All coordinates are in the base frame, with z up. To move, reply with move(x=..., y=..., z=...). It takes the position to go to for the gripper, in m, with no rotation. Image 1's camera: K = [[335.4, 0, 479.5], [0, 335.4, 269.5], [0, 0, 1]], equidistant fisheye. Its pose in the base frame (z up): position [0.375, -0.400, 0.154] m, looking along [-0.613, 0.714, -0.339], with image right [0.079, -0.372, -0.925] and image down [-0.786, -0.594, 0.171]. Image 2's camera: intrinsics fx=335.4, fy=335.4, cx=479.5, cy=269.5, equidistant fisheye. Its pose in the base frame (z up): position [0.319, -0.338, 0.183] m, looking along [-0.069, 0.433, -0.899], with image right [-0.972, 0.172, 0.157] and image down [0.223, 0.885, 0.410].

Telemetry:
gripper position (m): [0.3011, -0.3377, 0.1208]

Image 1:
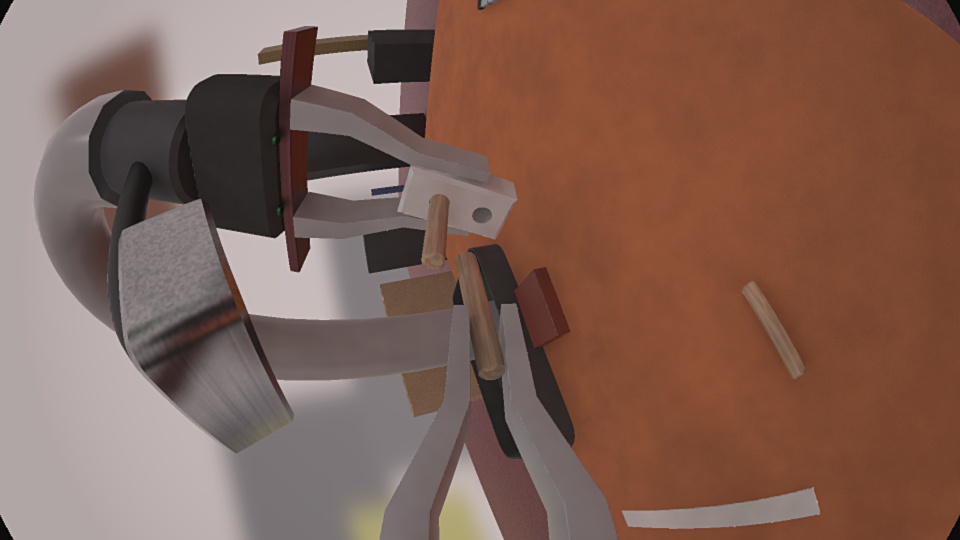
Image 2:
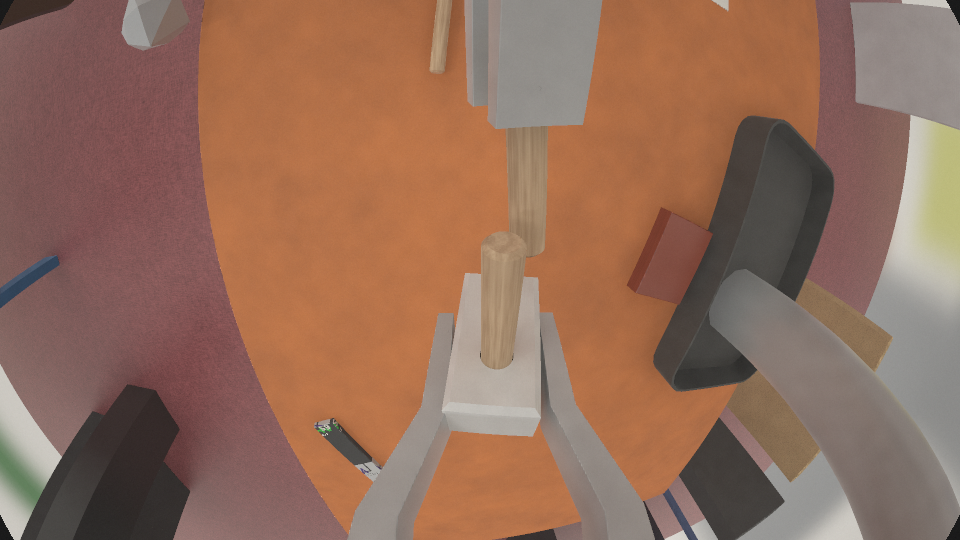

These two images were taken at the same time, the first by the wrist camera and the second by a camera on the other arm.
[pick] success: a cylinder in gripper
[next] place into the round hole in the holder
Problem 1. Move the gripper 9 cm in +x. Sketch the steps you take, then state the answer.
Now at [0.3011, -0.3377, 0.1208]
Move by [0.0900, 0.0000, 0.0000]
x: 0.3011 + 0.0900 = 0.3911
y: -0.3377 + 0.0000 = -0.3377
z: 0.1208 + 0.0000 = 0.1208
Final answer: move(x=0.3911, y=-0.3377, z=0.1208)
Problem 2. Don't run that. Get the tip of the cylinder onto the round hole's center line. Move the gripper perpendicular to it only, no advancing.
move(x=0.3044, y=-0.3403, z=0.1144)
